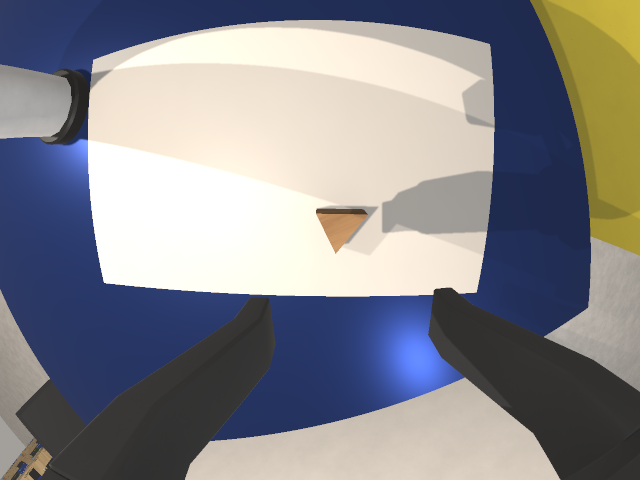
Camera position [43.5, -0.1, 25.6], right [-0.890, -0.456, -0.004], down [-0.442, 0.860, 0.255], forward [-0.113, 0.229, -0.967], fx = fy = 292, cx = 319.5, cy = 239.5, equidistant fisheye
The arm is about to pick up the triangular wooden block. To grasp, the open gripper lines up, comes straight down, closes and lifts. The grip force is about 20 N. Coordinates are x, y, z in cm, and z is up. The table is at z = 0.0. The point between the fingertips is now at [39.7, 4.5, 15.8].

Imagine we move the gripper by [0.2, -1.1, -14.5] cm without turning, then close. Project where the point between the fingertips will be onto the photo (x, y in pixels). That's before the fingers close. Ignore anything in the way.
[339, 220]

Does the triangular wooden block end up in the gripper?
Yes.
